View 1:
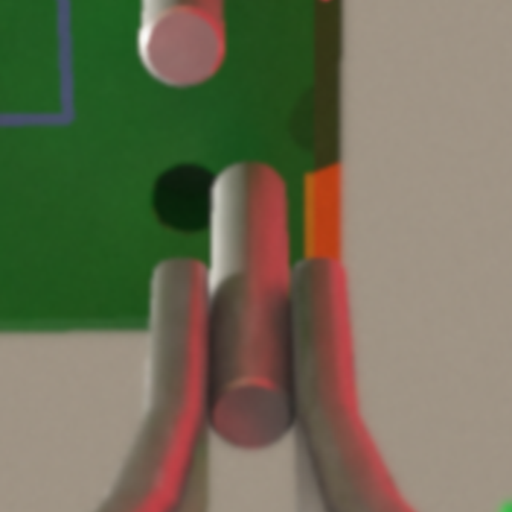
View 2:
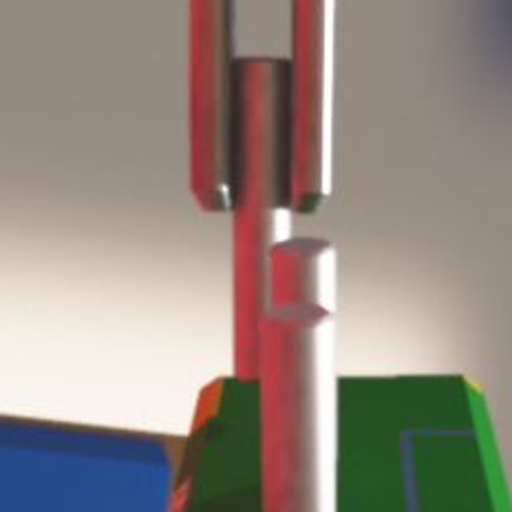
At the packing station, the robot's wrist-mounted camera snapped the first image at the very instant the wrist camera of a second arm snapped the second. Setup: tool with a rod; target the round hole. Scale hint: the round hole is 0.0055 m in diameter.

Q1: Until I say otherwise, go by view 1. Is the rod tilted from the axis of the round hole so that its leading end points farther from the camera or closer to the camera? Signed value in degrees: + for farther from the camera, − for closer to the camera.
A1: -6
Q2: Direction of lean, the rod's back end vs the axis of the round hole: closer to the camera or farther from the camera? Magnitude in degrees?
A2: farther, 6 deg
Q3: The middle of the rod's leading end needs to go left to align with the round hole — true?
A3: yes
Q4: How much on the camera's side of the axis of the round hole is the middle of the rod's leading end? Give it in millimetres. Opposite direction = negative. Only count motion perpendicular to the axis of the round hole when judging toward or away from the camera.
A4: 2.0
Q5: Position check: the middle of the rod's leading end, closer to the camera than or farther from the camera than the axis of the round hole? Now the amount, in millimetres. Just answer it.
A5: closer, 2.0 mm
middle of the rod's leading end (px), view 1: (249, 192)
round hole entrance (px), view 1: (188, 199)
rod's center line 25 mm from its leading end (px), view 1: (251, 384)
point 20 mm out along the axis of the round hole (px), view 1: (188, 314)
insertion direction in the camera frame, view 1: [-0.01, -0.33, 0.94]
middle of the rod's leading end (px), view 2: (260, 376)
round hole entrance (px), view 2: (309, 408)
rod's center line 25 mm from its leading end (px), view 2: (262, 99)
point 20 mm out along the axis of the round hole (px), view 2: (307, 199)
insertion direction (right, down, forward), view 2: [0.01, 0.93, 0.38]
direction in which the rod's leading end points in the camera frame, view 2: [-0.02, 0.96, 0.27]
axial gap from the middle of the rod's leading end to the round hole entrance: 3.9 mm
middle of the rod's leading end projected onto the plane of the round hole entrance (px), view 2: (261, 416)
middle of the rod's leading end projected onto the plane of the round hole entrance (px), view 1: (248, 172)
